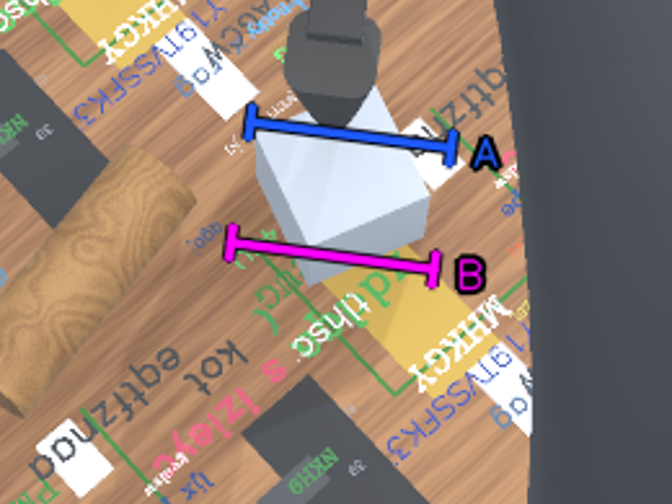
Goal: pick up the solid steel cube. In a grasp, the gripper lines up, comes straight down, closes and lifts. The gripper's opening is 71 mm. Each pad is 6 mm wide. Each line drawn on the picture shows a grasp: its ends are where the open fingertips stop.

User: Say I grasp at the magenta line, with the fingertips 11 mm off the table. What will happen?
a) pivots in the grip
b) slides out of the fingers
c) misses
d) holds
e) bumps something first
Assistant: b
